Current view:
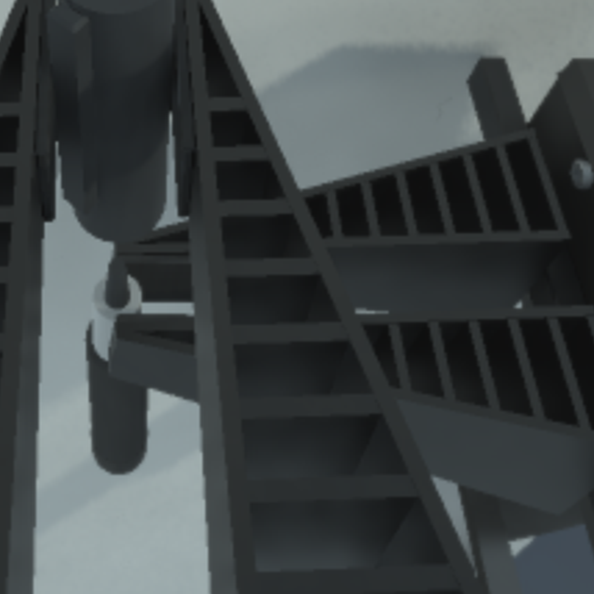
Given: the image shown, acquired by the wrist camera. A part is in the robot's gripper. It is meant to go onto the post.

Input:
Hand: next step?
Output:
It's lined up and straight, so guide it straight on.
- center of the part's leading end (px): (119, 198)
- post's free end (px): (116, 266)
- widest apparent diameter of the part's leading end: 94 px
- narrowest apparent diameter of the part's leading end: 87 px
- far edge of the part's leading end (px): (118, 156)
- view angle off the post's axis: 25°
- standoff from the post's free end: 21.7 mm
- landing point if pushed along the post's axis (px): (119, 266)
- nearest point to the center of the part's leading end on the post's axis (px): (115, 198)
